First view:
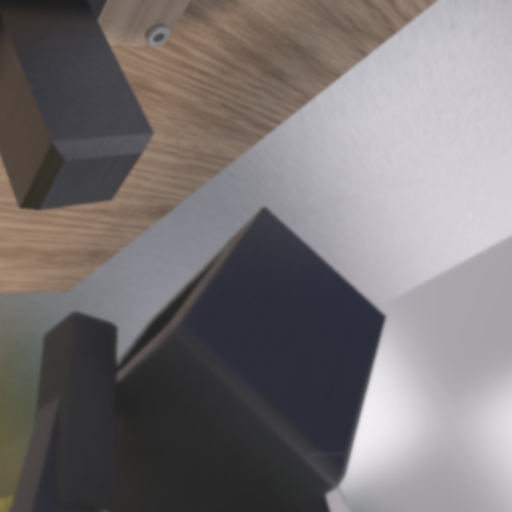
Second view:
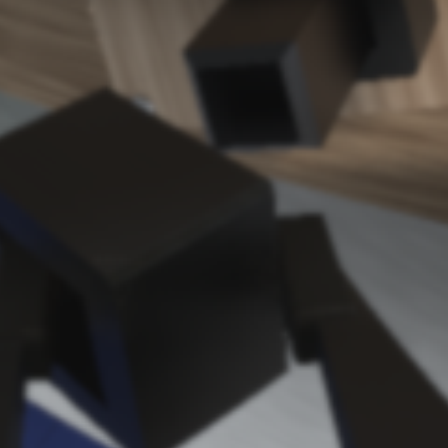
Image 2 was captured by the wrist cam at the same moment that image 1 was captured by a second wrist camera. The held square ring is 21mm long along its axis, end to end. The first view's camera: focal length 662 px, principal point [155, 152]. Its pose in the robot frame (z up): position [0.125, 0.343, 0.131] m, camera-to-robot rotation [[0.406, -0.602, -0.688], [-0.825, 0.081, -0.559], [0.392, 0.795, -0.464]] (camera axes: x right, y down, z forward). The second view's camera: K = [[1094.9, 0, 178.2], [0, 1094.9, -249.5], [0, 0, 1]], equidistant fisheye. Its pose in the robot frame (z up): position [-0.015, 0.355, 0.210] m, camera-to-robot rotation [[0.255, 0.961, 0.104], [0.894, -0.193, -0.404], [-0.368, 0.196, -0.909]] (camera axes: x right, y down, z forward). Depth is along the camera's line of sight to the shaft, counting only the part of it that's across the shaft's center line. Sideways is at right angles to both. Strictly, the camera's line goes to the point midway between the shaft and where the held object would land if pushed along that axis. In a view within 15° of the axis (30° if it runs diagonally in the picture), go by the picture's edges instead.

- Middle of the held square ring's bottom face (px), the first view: [160, 321]
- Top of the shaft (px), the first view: [90, 182]
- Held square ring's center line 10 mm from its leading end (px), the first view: [217, 376]
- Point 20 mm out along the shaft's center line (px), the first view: [140, 300]
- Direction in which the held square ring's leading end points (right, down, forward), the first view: [-0.73, -0.67, 0.11]
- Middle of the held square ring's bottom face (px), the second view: [195, 229]
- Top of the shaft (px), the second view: [247, 107]
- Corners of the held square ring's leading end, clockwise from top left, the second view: [103, 80], [276, 180], [291, 376], [133, 265]
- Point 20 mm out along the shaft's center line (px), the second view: [195, 183]
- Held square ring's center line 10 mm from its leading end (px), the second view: [129, 268]
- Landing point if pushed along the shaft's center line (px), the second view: [259, 129]
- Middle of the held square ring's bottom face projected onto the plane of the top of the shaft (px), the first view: [93, 168]
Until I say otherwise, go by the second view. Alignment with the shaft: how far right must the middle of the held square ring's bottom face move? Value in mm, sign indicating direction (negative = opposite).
-3.2
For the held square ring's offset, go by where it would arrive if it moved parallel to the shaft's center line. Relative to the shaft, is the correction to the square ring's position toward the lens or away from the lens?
Toward the lens
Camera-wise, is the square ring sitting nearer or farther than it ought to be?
farther
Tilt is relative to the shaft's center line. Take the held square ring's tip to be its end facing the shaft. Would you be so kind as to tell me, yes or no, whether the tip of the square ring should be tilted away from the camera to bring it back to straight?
Yes
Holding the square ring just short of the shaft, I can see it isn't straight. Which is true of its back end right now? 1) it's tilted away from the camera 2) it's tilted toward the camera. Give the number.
1
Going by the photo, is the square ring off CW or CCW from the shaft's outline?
It's off 12° CW.
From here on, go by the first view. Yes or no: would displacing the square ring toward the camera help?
No
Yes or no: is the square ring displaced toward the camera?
Yes
